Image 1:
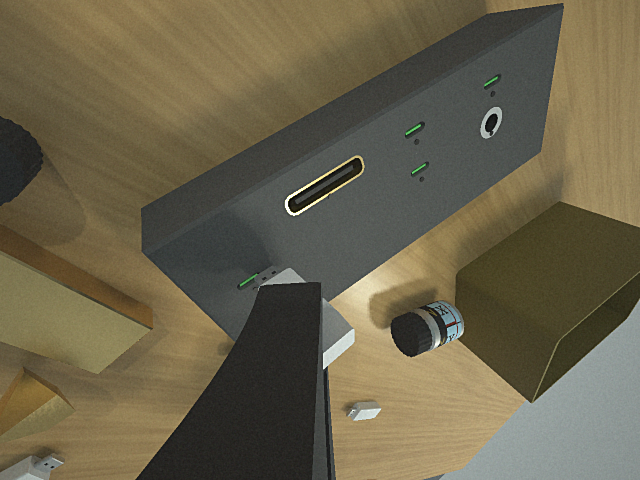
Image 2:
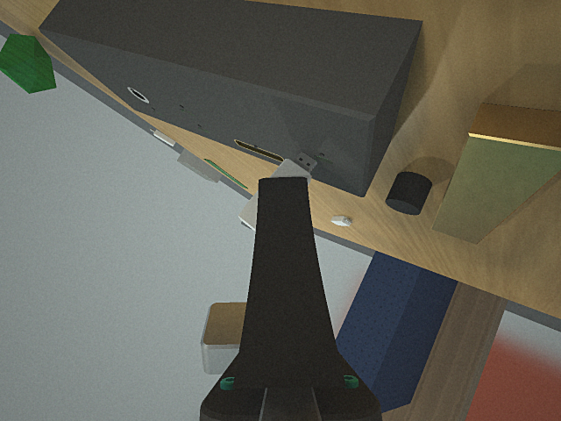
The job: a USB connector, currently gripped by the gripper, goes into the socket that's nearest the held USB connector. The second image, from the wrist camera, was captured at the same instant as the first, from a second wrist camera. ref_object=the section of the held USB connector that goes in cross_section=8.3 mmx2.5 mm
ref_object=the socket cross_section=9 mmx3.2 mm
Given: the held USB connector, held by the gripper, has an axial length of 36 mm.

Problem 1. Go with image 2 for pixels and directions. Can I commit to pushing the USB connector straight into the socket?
Not yet. Swing the USB connector's rear end 11° right and 5° away from the camera, pivoting on its tip. Roll it 11° counterclockwise, as seen from its rear end. Move the USB connector 5.3 mm right and 2.1 mm towards the camera. Then guide it straight in.
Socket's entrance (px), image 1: (249, 281)
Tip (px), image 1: (264, 272)
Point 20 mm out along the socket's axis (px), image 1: (269, 322)
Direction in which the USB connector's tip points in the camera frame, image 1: [-0.63, -0.46, 0.63]
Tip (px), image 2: (309, 157)
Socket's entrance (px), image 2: (323, 159)
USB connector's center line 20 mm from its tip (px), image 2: (278, 194)
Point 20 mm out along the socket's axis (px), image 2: (300, 204)
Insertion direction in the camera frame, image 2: [0.46, -0.88, 0.14]
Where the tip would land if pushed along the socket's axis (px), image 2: (310, 155)
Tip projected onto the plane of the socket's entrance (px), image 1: (263, 271)

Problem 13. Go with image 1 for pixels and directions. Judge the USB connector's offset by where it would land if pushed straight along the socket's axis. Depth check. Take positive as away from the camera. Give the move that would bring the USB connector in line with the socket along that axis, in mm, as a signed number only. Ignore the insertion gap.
+0.8

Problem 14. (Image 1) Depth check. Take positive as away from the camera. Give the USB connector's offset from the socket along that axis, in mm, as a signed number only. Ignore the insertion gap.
-0.8
